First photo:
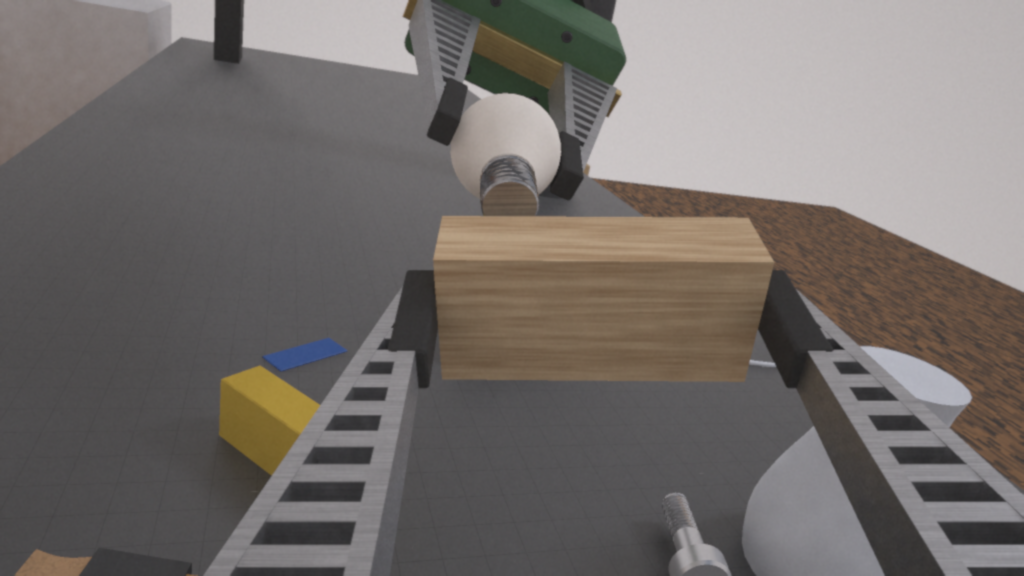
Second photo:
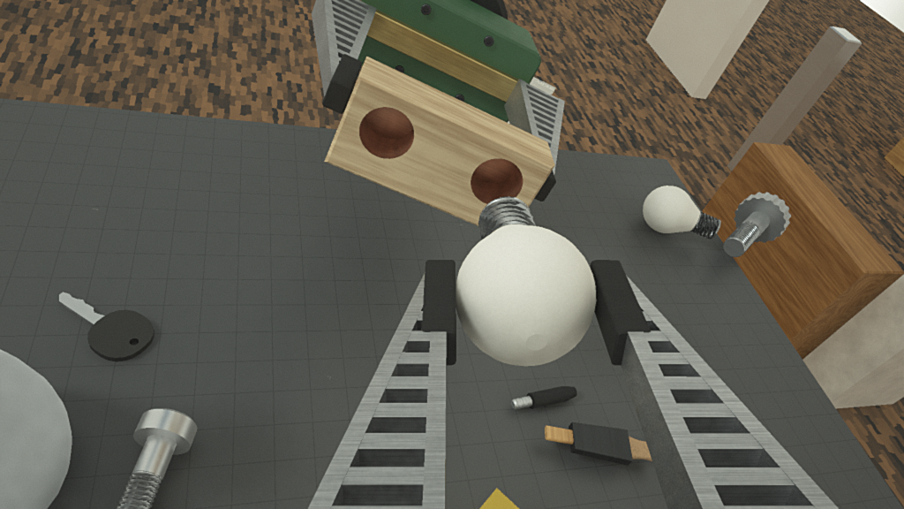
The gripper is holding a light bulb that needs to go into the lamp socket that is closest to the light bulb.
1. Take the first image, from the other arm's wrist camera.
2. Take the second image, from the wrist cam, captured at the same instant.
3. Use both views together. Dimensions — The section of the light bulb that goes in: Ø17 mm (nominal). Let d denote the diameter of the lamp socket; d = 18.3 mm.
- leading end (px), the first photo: (509, 206)
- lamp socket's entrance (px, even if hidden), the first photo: (507, 265)
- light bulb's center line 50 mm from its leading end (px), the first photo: (504, 136)
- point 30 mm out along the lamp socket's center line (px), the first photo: (509, 209)
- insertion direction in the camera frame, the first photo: [-0.01, 0.55, -0.83]
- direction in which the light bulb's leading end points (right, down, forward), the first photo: [0.04, 0.57, -0.82]
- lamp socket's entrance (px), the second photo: (496, 182)
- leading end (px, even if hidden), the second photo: (505, 219)
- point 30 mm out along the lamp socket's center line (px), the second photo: (503, 227)
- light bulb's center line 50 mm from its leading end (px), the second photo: (532, 325)
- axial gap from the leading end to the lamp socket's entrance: 28 mm
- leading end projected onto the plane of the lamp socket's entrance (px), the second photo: (498, 177)
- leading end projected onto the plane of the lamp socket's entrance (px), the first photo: (508, 258)

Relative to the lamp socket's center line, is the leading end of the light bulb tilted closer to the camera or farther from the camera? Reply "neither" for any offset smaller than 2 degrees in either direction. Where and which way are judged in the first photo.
neither

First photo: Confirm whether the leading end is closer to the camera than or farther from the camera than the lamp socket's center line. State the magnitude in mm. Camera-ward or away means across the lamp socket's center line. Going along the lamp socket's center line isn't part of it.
closer, 2 mm

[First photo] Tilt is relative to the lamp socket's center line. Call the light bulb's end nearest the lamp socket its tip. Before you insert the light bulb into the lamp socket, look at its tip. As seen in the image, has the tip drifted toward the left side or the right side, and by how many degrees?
The right side, 3 degrees

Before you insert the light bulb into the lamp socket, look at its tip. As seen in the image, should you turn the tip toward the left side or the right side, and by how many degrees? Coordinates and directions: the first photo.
The left side, 3 degrees

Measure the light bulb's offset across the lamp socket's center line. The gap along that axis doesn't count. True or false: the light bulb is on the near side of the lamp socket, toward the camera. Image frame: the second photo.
True

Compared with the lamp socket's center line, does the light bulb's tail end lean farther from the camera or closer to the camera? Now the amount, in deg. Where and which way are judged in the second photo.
farther, 1 degree
